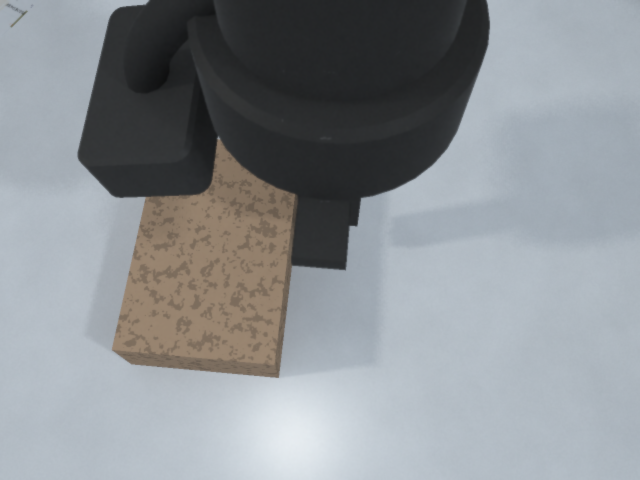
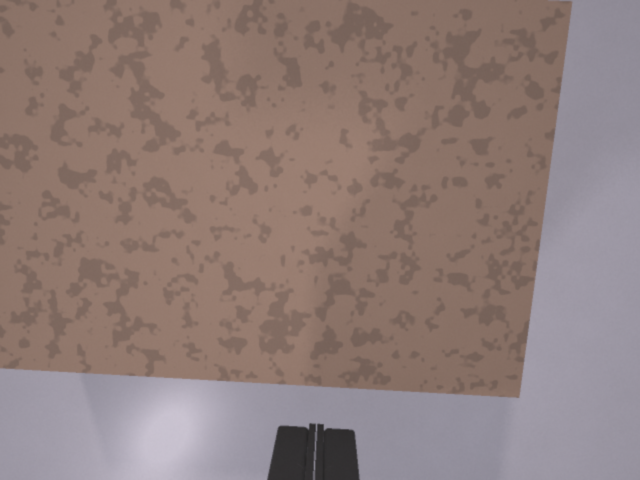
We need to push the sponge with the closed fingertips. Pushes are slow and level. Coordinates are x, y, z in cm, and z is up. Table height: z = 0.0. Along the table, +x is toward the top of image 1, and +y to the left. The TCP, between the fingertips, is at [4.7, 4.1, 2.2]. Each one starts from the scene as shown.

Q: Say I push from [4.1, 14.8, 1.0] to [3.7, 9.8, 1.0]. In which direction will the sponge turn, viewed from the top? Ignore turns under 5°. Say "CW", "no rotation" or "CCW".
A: no rotation

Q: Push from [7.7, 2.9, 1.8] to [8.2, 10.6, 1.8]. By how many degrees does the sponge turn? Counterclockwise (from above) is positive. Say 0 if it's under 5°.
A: 39

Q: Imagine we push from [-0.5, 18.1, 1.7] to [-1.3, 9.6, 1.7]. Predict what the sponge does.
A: It slides, and turns counterclockwise by about 25° (seen from above).

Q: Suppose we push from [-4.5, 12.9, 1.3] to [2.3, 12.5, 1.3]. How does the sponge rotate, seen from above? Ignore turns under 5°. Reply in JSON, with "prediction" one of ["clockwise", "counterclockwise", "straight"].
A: {"prediction": "clockwise"}

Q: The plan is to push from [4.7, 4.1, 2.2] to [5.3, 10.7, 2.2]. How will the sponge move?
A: It slides, and turns counterclockwise by about 25° (seen from above).

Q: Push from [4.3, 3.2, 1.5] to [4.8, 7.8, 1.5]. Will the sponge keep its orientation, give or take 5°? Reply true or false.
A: false

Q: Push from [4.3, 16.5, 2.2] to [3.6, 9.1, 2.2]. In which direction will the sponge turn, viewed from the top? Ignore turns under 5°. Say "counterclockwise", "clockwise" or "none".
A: none

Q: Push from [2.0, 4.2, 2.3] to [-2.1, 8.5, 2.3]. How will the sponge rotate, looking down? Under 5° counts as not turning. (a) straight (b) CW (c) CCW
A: b

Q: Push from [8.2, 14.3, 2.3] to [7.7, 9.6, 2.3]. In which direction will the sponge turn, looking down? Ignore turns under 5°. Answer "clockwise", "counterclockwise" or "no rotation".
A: clockwise

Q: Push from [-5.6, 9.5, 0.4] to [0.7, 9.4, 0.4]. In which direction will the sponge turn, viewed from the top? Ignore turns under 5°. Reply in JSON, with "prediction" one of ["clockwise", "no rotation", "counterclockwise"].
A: {"prediction": "no rotation"}

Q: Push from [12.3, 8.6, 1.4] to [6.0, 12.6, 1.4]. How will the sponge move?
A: It slides, and turns counterclockwise by about 25° (seen from above).

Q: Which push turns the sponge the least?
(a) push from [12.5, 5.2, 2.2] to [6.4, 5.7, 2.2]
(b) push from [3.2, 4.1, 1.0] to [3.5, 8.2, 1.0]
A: (b)
